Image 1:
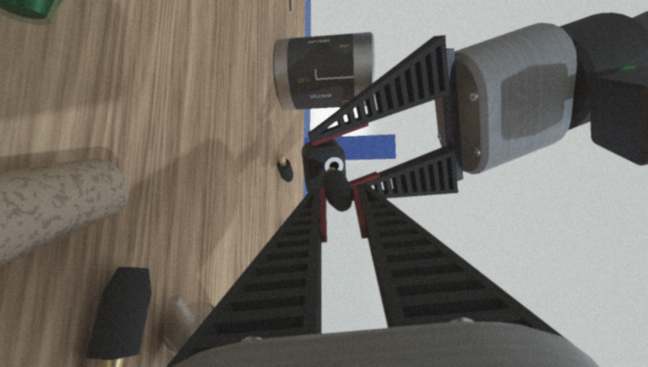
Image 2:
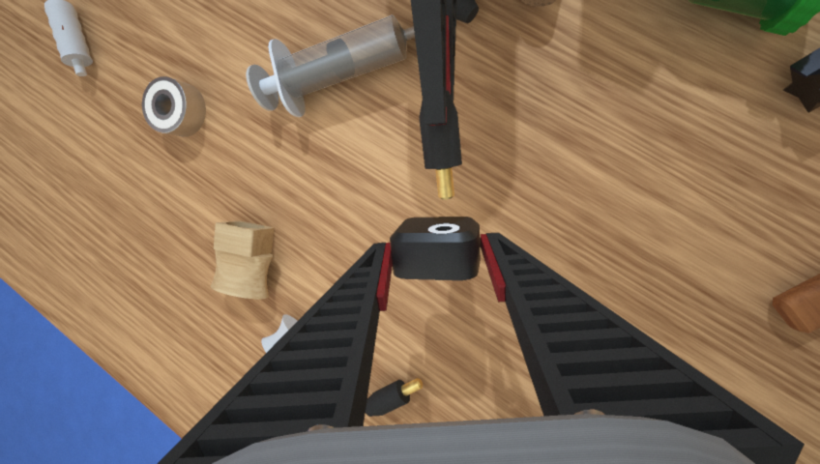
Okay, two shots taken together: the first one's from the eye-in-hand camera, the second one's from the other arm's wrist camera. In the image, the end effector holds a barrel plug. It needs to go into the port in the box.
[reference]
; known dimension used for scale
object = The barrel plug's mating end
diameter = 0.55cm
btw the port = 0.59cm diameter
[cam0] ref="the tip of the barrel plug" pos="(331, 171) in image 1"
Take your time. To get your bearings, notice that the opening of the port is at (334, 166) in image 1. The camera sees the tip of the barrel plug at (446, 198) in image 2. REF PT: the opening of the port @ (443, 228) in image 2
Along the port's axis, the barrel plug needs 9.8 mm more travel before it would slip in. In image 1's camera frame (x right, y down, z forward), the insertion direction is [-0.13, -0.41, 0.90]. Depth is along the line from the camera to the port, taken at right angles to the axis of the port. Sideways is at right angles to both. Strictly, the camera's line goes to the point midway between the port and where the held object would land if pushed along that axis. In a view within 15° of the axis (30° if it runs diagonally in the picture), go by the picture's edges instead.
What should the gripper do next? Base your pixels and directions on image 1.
Swing the barrel plug's back end 2.6 deg nearer to the camera, pivoting on its tip. Shift the barrel plug 2.8 mm to the right and 2.0 mm further from the camera. Then guide it straight in.
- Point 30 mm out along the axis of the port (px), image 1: (344, 188)
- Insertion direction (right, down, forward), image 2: [0.08, 0.95, 0.30]
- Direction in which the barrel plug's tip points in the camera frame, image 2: [0.13, 0.95, 0.29]
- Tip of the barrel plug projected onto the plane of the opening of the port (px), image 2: (448, 225)
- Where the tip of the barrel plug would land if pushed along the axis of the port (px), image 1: (328, 165)
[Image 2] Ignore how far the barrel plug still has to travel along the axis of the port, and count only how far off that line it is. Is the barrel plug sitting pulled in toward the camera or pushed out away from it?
Pushed out away from the camera, 3.0 mm.
